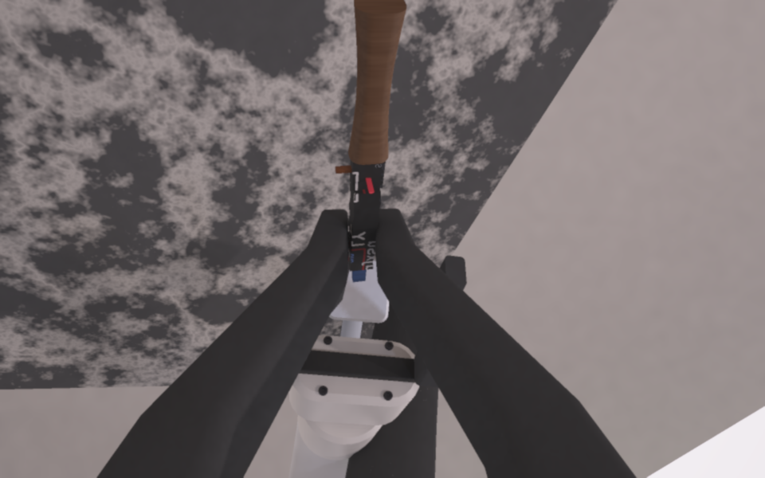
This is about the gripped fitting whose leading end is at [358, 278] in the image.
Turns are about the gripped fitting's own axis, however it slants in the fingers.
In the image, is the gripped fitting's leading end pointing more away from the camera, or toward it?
Away

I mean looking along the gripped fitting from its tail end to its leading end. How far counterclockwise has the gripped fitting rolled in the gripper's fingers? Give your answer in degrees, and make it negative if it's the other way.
8

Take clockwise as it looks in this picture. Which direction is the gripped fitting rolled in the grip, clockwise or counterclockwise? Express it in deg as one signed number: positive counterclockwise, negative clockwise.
8

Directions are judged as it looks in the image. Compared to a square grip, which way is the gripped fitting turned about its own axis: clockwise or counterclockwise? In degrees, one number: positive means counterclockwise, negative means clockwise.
8
